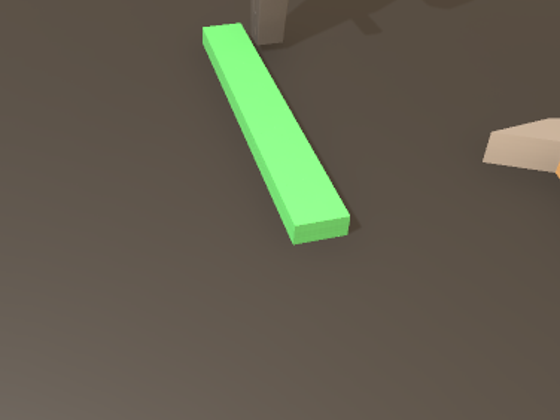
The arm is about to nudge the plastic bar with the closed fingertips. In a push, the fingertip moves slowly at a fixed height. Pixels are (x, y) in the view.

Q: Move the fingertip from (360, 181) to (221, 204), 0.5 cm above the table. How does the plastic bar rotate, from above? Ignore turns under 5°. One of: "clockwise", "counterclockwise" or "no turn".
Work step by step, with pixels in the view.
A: In the view, it goes mostly left.
The center of mass is at (261, 112).
The push's line passes below the center of mass.
Pushing left, below the center of mass, turns it clockwise.
Answer: clockwise
